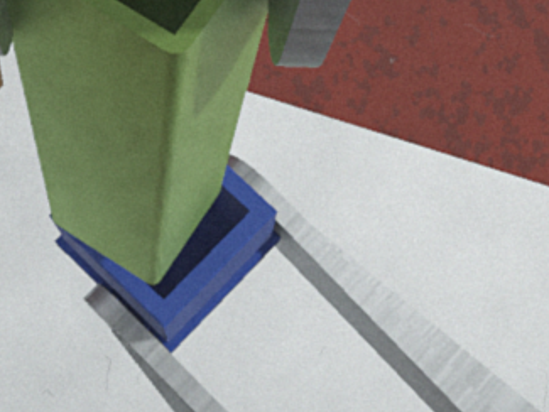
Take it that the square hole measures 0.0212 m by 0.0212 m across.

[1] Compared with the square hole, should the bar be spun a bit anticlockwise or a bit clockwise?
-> clockwise
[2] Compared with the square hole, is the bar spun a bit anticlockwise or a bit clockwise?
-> anticlockwise
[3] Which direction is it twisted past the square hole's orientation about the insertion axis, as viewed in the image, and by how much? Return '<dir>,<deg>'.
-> counterclockwise,11
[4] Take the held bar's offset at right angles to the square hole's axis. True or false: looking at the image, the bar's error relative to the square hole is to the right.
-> False
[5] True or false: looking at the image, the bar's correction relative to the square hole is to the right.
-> True
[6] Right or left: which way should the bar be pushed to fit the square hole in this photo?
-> It should be pushed to the right.
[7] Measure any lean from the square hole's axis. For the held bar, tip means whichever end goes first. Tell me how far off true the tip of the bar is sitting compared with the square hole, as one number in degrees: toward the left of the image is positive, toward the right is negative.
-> 4°
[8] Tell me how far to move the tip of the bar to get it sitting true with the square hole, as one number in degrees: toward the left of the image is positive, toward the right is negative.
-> -4°
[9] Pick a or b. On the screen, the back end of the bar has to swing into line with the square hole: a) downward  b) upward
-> a
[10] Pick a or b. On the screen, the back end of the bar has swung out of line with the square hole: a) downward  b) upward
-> b
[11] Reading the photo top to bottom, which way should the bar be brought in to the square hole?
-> Toward the top
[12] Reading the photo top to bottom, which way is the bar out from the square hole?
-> Toward the bottom
